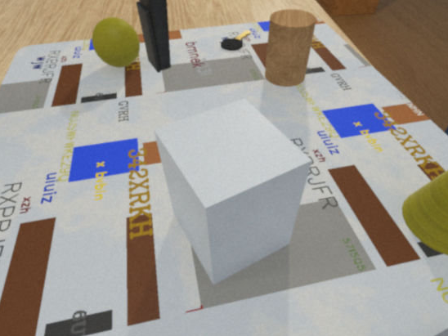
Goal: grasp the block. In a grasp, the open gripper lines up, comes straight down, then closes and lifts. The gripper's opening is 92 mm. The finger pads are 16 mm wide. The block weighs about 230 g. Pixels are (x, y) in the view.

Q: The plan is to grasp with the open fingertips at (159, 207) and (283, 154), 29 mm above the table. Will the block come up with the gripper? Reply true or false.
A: true
